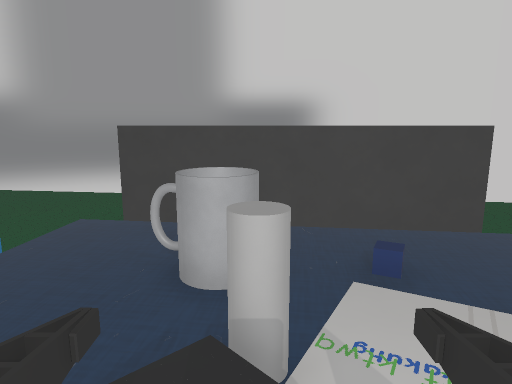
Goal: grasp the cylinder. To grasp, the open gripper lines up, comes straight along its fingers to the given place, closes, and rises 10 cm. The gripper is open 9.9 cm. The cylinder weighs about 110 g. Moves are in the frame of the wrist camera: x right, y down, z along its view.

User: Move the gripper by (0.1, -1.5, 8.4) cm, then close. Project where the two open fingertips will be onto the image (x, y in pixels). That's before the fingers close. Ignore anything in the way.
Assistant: (168, 238) and (348, 238)

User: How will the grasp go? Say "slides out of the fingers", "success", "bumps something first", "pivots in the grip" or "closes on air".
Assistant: closes on air
